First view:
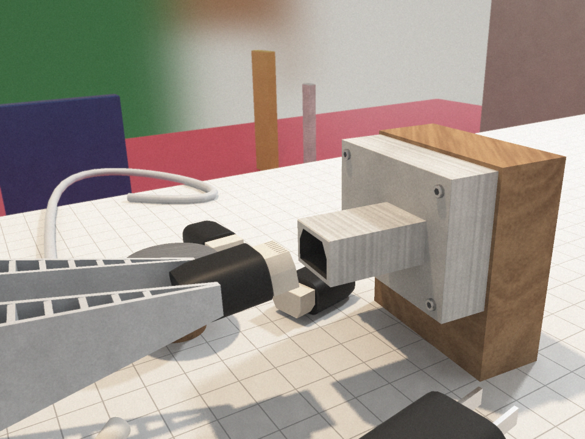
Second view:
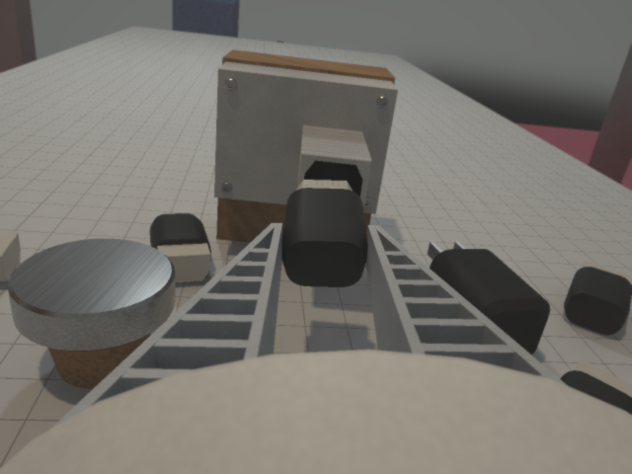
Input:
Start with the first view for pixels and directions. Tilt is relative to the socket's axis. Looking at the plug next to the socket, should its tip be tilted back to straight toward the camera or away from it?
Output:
Its tip should be tilted back away from the camera.
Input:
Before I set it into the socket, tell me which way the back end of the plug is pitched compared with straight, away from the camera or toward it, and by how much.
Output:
Away from the camera by 3°
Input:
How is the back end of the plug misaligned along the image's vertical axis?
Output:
Tilted down
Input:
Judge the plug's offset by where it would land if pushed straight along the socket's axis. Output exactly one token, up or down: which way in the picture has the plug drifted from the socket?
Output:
down
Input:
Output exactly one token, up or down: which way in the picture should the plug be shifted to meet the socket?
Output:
up
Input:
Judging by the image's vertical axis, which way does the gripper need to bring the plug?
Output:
Up
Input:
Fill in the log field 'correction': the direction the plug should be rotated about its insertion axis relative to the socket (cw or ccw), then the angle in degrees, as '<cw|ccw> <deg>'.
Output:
cw 5
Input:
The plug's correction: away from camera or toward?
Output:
Toward the camera.
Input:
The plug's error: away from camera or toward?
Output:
Away from the camera.
